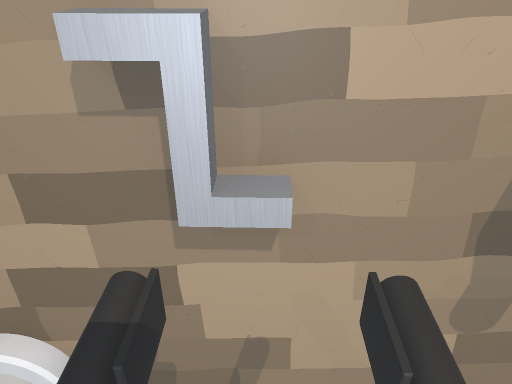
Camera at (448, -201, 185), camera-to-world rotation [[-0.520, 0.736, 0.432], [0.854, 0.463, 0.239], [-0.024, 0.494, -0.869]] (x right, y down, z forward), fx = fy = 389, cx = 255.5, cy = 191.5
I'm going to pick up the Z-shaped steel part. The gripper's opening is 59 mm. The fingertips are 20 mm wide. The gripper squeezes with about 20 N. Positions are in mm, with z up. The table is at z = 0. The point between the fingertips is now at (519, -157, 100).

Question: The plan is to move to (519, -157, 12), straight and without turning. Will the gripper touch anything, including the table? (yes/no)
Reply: yes
